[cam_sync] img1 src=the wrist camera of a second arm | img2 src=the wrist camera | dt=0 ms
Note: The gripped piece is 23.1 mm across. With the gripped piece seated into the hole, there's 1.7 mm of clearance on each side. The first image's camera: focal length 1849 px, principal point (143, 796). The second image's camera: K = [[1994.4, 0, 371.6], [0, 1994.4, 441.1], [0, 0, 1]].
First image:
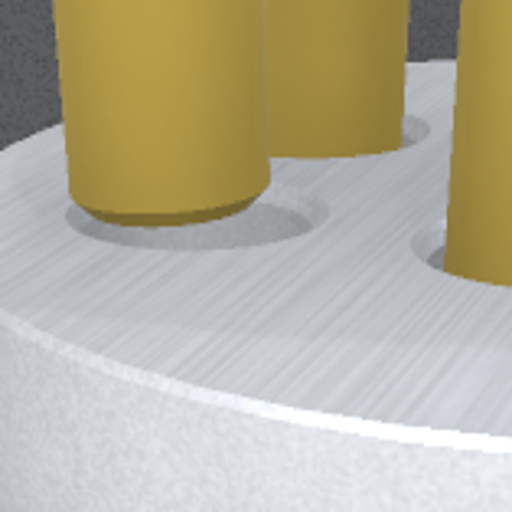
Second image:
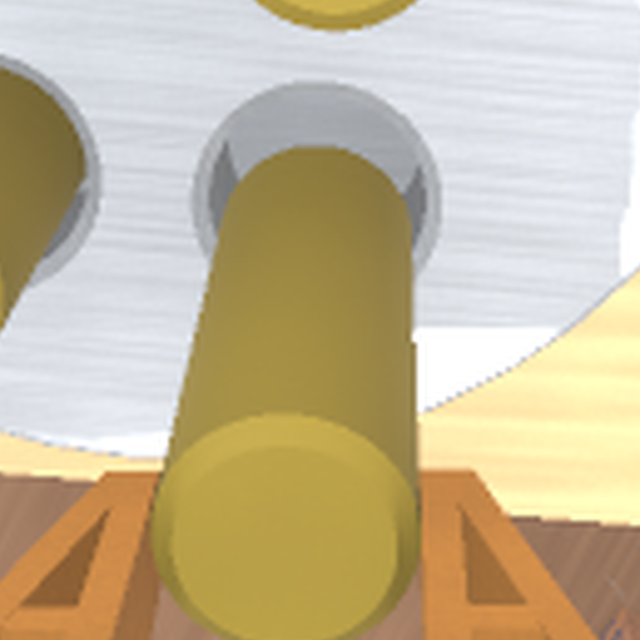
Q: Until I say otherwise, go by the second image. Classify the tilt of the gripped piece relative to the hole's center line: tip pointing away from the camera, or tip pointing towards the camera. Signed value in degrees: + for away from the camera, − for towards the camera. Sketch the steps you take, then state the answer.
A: If it were straight, the gripped piece would be seen about 16° from end-on
It's seen about 19° from end-on
Its rear end leans 19 - 16 = 3° away from the camera, so its tip points towards the camera
So: -3

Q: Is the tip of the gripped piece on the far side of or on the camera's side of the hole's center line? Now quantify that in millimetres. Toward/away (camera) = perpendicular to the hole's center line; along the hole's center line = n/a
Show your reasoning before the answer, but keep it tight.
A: The second image: tip at (317, 232), hole at (316, 205)
The first image: tip at (170, 204), hole at (196, 211)
Let g be the gap along the axis, d the offset away from the second image's camera, and s the offset to the right in the second image
s ≈ 0.4 mm
In the second image it looks 3.2 mm out along the axis: 0.27 g + 0.96 d = 3.2
In the first image it looks 0.8 mm out along the axis: 0.96 g + 0.11 d - 0.24 s = 0.8
Solving: g = 0.6 mm, d = 3.2 mm
So: Far side, 3.2 mm
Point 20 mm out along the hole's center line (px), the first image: (195, 25)
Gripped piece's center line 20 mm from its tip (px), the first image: (159, 18)
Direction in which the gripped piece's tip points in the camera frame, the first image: [0.07, 0.85, 0.53]
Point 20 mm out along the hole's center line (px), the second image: (311, 253)
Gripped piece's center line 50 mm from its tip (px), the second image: (300, 397)
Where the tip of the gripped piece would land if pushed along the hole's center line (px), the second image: (317, 230)
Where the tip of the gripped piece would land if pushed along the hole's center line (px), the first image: (170, 209)

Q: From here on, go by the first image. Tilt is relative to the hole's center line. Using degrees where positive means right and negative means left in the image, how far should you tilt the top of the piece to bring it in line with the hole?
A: 3°

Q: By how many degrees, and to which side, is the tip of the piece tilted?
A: 3° to the right
